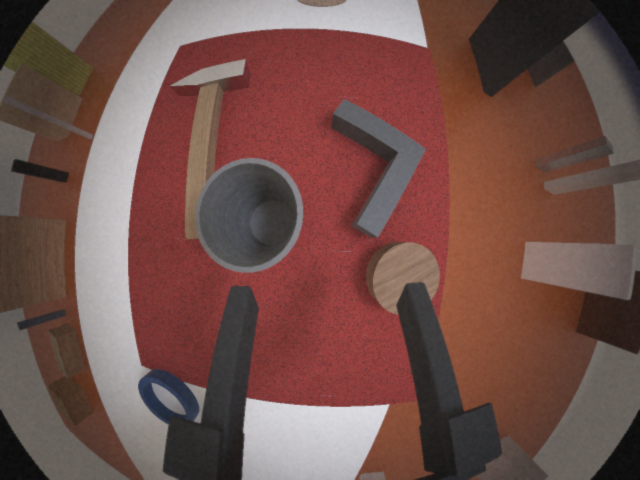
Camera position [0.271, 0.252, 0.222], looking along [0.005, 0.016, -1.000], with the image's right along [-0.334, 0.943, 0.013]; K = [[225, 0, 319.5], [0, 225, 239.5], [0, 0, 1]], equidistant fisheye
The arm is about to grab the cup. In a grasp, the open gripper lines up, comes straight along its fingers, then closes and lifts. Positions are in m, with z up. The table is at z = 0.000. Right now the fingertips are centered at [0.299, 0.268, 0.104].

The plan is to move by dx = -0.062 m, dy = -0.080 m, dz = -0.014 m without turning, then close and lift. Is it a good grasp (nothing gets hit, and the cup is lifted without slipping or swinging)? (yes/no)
no
